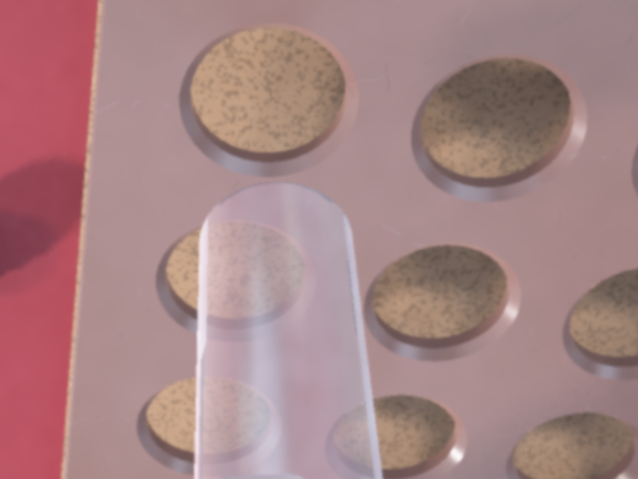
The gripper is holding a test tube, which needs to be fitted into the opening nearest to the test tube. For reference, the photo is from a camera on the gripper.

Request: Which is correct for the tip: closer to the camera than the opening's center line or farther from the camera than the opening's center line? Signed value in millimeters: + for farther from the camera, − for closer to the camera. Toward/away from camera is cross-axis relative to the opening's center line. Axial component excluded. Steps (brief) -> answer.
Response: Tip at [275, 238], opening at [269, 103]
Gap along the axis ≈ 29.2 mm
Pushed straight in, it lands at [268, 104]
Its miss has a component of 0.4 px farther from the camera
Scale that way ≈ 6.34 px/mm
Offset = 0.4 / 6.34 = 0.1 mm
Final answer: 0.1
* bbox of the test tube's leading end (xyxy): [207, 183, 343, 290]
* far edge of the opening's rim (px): [272, 168]
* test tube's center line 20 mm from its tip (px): [281, 356]
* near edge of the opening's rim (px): [265, 33]
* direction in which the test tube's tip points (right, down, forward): [-0.03, -0.65, 0.76]
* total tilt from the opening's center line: 0 degrees
